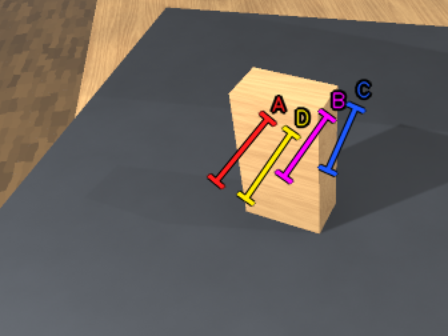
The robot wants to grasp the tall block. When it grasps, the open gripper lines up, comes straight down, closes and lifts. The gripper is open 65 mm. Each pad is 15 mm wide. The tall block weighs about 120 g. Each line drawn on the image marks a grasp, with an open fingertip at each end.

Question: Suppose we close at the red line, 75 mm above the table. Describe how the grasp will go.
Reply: A finger hits the tall block on the way in.
